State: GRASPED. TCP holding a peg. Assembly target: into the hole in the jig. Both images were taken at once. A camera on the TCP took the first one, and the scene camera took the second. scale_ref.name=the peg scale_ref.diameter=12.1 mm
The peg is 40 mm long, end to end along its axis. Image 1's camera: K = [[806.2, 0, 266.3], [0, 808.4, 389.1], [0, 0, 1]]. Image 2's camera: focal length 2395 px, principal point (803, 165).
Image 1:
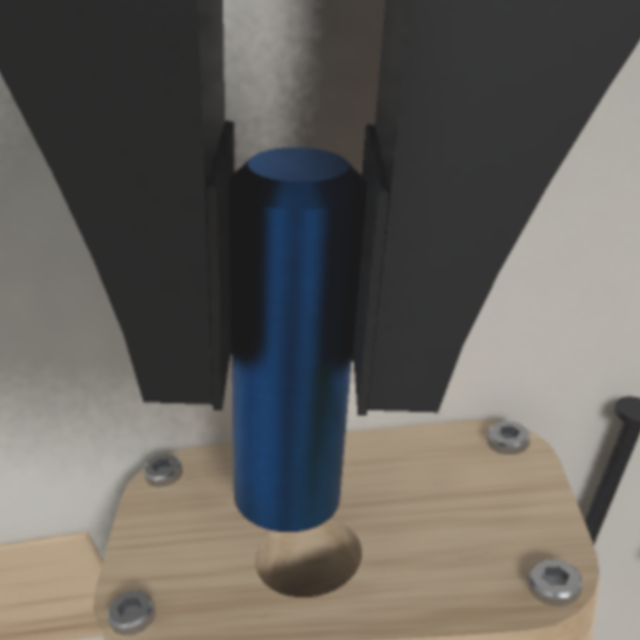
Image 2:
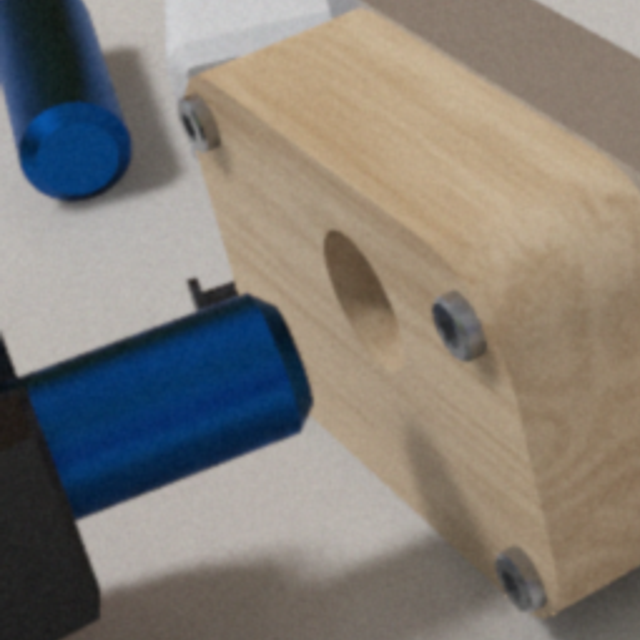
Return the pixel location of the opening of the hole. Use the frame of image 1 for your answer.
(308, 555)

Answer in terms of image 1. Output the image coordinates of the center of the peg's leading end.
(286, 505)

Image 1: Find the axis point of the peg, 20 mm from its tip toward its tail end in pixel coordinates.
(291, 358)

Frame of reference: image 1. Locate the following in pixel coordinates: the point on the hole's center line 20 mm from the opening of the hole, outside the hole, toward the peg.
(283, 421)

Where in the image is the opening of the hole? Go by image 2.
(363, 300)

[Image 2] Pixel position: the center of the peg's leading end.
(293, 355)

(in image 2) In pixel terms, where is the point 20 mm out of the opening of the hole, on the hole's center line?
(139, 407)

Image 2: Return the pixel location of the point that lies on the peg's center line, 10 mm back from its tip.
(173, 401)

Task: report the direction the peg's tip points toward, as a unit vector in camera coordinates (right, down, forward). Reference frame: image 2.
[0.88, -0.33, 0.34]

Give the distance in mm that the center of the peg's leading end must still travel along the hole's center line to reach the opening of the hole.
7 mm

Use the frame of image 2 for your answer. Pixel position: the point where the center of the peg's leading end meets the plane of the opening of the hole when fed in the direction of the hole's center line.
(374, 316)

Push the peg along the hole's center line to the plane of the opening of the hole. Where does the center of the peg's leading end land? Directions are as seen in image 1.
(295, 550)

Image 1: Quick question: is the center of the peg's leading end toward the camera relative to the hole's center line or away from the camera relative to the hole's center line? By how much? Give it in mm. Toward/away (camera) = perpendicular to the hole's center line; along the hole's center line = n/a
1 mm away

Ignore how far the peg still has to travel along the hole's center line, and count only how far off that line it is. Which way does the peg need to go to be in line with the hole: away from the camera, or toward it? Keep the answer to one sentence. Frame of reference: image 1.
It needs to go toward the camera.

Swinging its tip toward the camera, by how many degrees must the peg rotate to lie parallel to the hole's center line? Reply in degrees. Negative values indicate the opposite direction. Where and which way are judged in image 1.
1

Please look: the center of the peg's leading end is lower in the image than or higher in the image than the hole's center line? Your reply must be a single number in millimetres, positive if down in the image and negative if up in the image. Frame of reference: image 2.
2

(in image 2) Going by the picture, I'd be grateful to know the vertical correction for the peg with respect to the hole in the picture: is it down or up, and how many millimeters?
Up, 2 mm
